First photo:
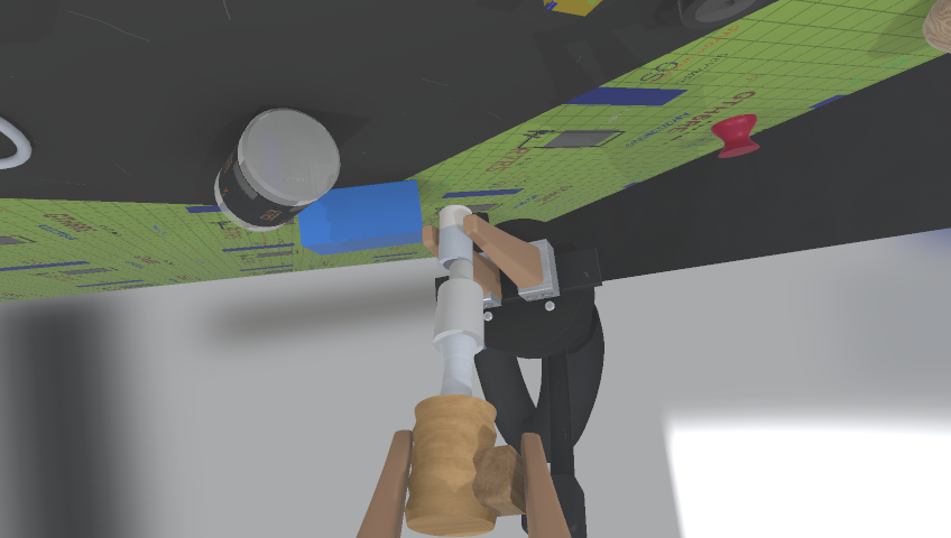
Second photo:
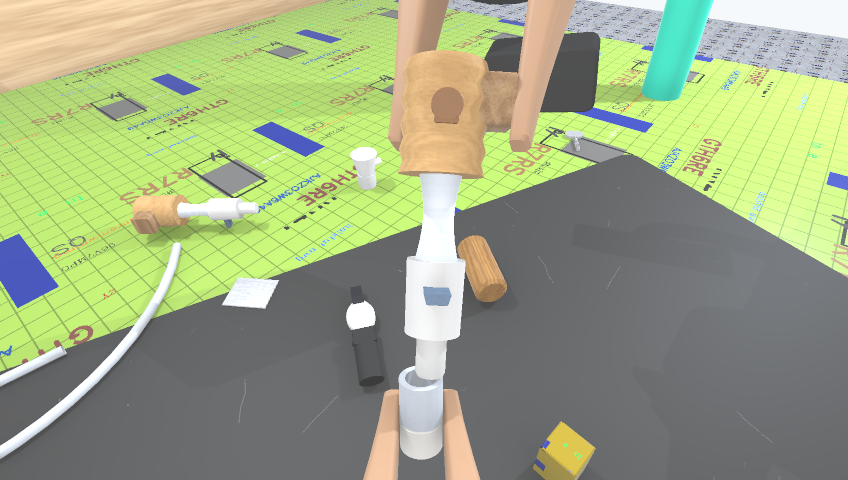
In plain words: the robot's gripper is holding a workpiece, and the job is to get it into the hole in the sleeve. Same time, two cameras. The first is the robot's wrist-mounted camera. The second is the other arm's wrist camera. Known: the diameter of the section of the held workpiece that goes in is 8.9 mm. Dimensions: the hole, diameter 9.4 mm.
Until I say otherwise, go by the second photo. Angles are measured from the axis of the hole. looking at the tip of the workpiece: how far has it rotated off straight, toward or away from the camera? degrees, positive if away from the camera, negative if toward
-12°
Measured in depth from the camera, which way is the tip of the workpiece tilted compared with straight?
Toward the camera
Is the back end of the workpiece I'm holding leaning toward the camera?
No.
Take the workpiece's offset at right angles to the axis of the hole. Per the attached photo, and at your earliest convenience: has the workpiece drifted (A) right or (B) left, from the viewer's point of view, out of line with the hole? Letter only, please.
A
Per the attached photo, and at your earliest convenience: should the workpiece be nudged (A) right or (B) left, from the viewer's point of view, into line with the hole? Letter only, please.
B
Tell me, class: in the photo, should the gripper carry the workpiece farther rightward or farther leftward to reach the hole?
It should carry it farther leftward.
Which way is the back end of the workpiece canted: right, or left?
It's canted right.
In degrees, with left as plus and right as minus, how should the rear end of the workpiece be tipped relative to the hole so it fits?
+3°
